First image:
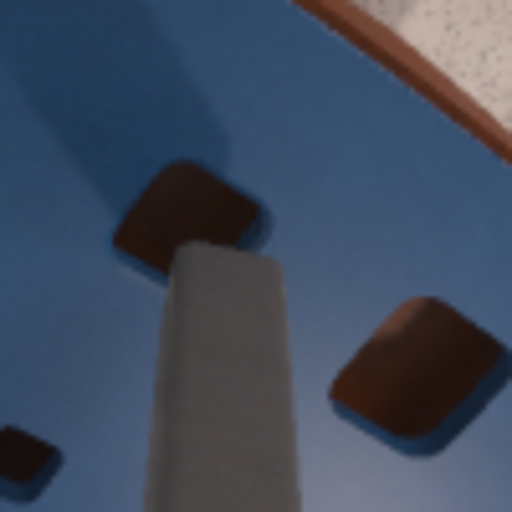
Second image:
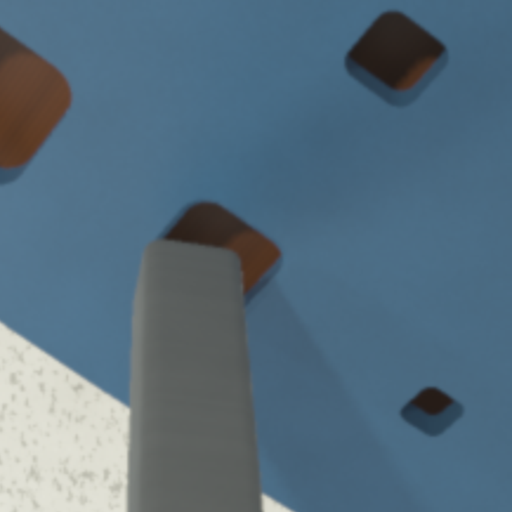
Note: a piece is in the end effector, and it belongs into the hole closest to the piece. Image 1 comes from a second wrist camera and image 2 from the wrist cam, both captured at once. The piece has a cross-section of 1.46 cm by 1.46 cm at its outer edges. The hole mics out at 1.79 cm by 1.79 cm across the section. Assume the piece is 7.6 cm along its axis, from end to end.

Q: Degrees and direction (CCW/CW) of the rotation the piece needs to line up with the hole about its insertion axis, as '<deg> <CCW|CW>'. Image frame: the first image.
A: 25 CW
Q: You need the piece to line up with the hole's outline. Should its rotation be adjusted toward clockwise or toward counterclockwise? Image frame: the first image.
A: It should be adjusted toward clockwise.
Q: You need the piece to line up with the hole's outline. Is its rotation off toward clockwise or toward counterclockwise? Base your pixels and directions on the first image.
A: It's off toward counterclockwise.
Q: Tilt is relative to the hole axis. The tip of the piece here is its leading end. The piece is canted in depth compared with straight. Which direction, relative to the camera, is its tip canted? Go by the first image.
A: Away from the camera
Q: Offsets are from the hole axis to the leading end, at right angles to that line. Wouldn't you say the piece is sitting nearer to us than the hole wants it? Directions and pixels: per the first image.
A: No
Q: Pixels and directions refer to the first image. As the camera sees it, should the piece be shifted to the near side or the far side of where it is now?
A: the near side
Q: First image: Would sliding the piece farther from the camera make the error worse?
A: Yes
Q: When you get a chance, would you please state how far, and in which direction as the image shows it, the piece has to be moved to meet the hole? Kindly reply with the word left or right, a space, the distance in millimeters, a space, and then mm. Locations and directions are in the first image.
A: left 1.3 mm
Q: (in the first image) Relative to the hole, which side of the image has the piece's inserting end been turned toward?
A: Right
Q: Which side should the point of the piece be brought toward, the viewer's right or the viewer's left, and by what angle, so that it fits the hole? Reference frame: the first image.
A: The viewer's left, 9°
